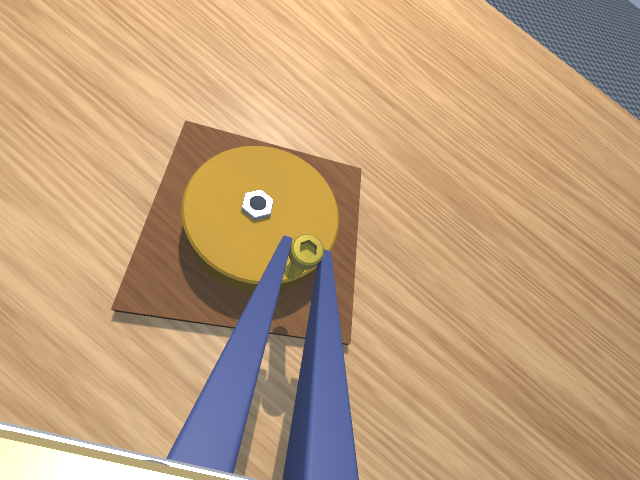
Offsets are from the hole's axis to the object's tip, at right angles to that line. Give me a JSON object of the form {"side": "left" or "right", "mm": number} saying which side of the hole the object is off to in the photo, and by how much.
{"side": "right", "mm": 25.8}
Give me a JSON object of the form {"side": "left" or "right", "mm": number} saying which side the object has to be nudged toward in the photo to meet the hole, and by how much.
{"side": "left", "mm": 25.8}
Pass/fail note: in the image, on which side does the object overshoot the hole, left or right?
Right
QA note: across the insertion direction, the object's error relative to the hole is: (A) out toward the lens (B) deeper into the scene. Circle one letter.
A
